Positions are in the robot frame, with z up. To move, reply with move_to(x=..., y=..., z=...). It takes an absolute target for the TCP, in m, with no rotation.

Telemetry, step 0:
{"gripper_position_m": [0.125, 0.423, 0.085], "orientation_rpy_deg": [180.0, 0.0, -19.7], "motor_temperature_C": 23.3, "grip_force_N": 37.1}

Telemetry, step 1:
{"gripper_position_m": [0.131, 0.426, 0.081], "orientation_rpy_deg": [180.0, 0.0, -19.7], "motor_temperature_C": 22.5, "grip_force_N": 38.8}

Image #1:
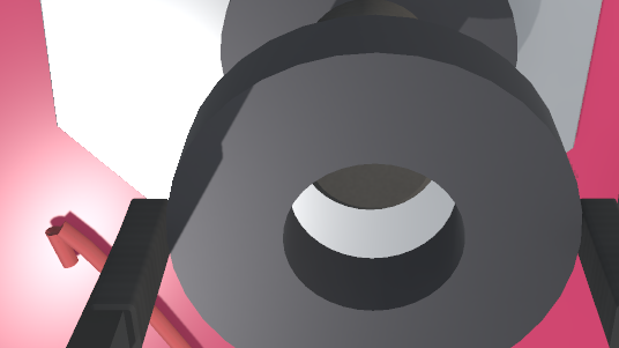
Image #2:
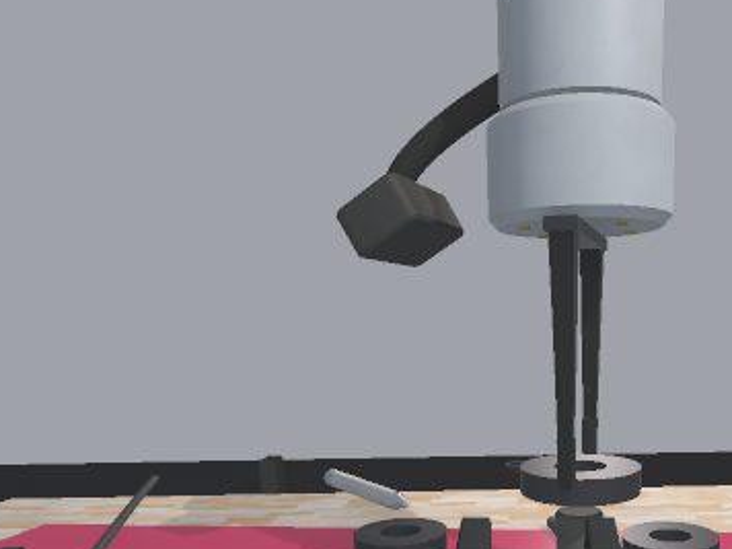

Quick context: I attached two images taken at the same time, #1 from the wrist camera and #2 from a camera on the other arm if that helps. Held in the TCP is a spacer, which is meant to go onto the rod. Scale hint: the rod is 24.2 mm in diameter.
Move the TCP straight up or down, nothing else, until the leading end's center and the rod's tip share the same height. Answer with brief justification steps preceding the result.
Now at [0.131, 0.426, 0.081]
Move by [0.000, 0.000, -0.010]
x: 0.131 + 0.000 = 0.131
y: 0.426 + 0.000 = 0.426
z: 0.081 - 0.010 = 0.071
Answer: move_to(x=0.131, y=0.426, z=0.071)
